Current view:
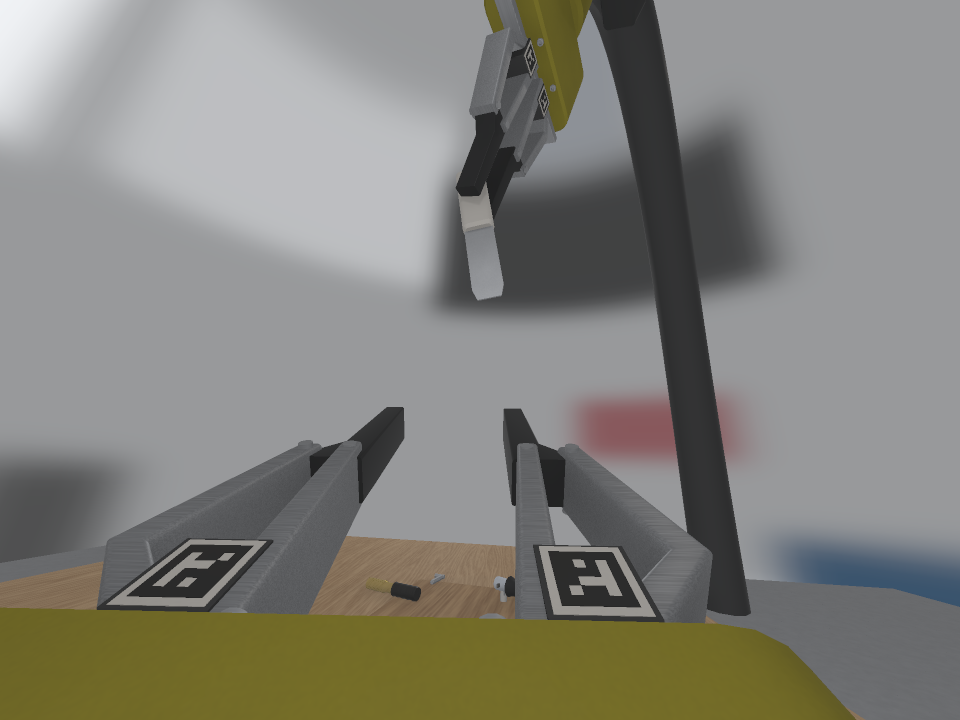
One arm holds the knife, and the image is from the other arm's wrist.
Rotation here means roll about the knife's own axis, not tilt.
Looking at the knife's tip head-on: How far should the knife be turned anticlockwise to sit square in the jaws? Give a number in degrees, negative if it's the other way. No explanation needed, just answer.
16.3

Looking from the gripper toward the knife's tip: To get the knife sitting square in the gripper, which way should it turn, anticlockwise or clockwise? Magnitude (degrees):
16.3° clockwise

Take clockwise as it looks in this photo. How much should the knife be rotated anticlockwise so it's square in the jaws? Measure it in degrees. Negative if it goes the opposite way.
16.3
